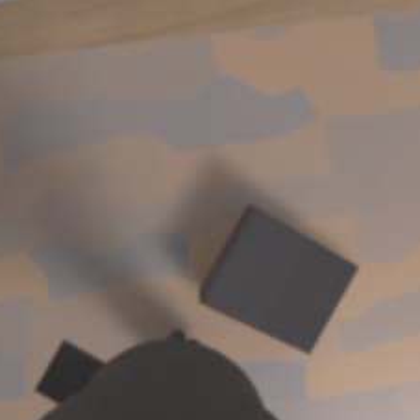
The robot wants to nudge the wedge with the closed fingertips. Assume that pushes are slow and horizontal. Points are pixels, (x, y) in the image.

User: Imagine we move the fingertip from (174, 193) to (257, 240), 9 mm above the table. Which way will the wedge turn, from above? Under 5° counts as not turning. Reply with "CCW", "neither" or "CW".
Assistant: CW
